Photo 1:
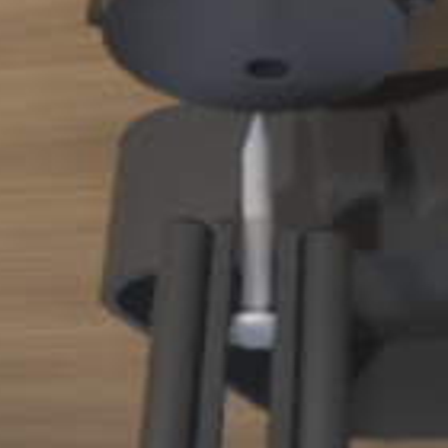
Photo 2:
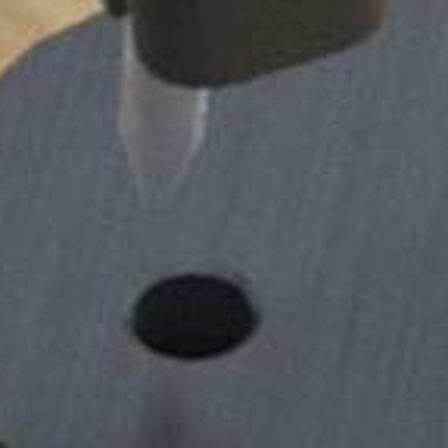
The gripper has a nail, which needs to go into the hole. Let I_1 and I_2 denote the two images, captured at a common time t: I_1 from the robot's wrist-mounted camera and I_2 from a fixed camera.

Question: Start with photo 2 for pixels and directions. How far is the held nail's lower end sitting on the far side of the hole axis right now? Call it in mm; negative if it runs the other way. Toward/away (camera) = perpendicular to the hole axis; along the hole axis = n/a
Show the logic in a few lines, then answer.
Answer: Photo 2: leading end at (154, 217), hole at (192, 310)
Photo 1: leading end at (258, 114), hole at (268, 71)
Let g be the gap along the axis, d the offset away from photo 2's camera, and s the offset to the right in photo 2
s ≈ -1.4 mm
In photo 2 it looks 3.9 mm out along the axis: 0.7 g + 0.71 d = 3.9
In photo 1 it looks 5.0 mm out along the axis: 0.87 g - 0.17 d - 0.47 s = 5.0
Solving: g = 5.1 mm, d = 0.5 mm
Answer: 0.5
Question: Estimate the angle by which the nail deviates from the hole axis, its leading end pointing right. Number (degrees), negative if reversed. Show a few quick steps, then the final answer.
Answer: Leading end at (154, 217)
10 mm back along its center line: (167, 38)
If it were straight, that would be at (146, 36)
The difference has a component of 21.2 px right
At about 25.32 px/mm, that's 21.2 / 25.32 = 0.8 mm
Its tail end leans asin(0.8 / 10) = 5° that way, so its leading end points left
Answer: -5
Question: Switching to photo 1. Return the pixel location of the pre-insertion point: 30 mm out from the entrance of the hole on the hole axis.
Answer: (256, 325)
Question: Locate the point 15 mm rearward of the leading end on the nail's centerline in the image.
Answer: (258, 233)
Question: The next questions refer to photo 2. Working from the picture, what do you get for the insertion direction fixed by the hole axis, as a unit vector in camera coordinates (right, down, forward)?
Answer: [-0.02, 0.66, 0.75]
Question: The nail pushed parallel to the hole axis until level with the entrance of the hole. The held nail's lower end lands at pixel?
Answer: (158, 304)
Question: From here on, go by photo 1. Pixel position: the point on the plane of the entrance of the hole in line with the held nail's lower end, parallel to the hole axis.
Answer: (260, 76)
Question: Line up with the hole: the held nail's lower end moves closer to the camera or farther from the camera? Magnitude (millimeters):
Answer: 1.1 mm closer
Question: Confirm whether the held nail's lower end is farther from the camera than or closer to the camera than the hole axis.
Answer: farther
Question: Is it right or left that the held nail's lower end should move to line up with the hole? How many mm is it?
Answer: 0.9 mm right
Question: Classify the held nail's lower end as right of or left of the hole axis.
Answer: left
